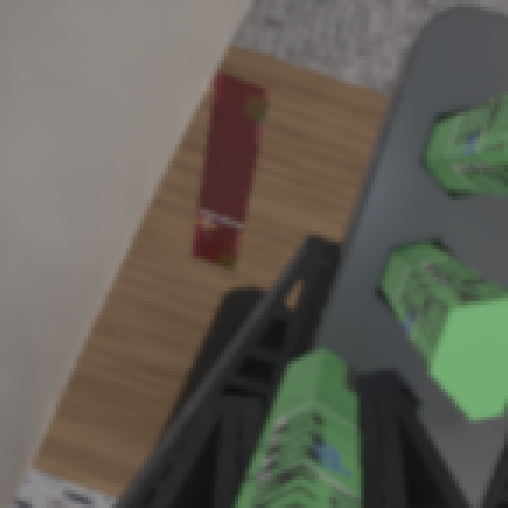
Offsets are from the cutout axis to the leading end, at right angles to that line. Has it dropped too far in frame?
No
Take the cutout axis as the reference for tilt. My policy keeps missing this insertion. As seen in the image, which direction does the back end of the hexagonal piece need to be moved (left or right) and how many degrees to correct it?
Right, 2 degrees
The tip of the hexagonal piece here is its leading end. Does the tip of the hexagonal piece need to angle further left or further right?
Further left
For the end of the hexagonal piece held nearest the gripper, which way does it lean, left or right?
left
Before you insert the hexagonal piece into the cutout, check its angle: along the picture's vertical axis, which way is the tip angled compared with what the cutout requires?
Down
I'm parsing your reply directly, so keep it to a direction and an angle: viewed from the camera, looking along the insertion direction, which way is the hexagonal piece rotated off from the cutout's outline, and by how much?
counterclockwise 14°
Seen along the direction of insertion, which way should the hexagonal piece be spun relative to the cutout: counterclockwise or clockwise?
It should be spun clockwise.
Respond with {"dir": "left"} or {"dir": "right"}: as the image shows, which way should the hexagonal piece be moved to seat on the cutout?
{"dir": "right"}
